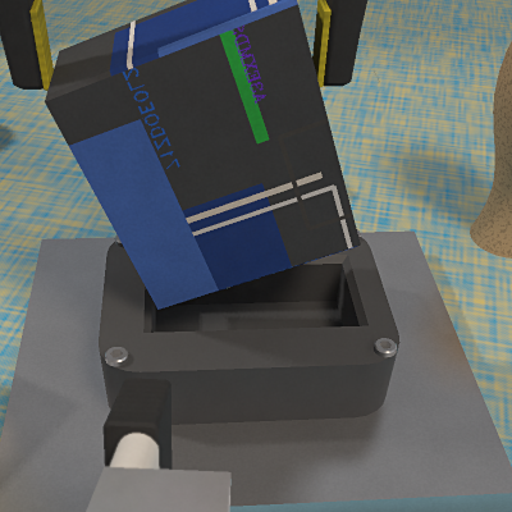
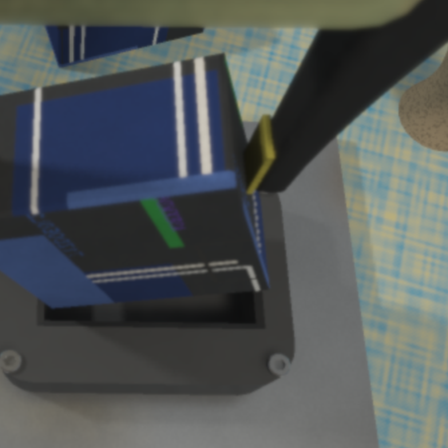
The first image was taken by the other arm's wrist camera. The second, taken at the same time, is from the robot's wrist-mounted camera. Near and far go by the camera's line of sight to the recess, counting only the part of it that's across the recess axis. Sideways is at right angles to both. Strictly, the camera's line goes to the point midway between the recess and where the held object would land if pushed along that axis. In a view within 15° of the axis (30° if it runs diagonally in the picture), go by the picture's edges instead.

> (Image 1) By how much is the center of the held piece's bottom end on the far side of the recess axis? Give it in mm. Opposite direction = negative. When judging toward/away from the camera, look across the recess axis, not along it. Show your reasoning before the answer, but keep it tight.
Image 1: bottom at (253, 251), recess at (252, 291)
Image 2: bottom at (154, 250), recess at (149, 269)
Let g be the gap along the axis, d the offset away from image 1's camera, and s the offset to the right in image 1
s ≈ -0.2 mm
In image 1 it looks 11.4 mm out along the axis: 0.78 g + 0.63 d = 11.4
In image 2 it looks 5.3 mm out along the axis: 0.31 g + 0.92 d + 0.24 s = 5.3
Solving: g = 13.6 mm, d = 1.2 mm
Answer: +1.2
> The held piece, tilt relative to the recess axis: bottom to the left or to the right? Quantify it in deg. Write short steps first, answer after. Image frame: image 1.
Bottom at (253, 251)
50 mm back along its center line: (189, 88)
If it were straight, that would be at (261, 78)
The difference has a component of 71.5 px to the left
At about 4.17 px/mm, that's 71.5 / 4.17 = 17.1 mm
Its tail end leans asin(17.1 / 50) = 20° that way, so its bottom points to the right
Answer: 20° right
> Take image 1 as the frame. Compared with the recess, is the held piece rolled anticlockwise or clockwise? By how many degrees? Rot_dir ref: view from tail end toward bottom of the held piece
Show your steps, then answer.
Across its bottom, its midline runs from (162, 281) to (348, 220)
Matched to the recess, that would run from (162, 280) to (348, 220)
So it's rolled about 0°
Answer: 0°
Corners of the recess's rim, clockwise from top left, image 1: (152, 263), (342, 258), (360, 321), (150, 327)
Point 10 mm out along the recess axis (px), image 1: (253, 264)
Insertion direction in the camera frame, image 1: [-0.03, 0.69, 0.72]
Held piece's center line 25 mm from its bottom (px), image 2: (130, 215)
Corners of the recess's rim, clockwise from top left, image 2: (46, 218), (249, 221), (257, 322), (43, 318)
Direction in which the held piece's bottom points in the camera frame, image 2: [0.33, 0.37, 0.87]
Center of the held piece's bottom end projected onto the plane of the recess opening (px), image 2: (149, 264)
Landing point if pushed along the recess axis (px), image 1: (251, 288)
